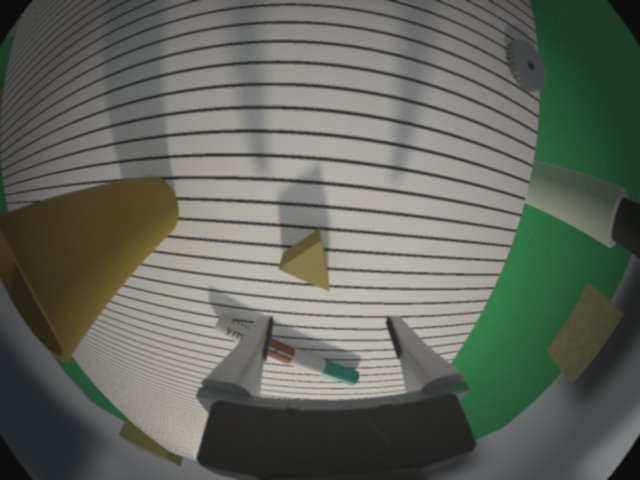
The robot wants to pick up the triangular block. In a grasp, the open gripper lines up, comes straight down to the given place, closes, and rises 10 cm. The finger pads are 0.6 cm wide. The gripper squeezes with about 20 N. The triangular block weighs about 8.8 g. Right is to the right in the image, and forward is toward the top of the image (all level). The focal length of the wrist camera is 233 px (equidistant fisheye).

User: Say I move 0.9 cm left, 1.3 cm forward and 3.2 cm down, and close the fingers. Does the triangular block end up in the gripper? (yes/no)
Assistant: yes
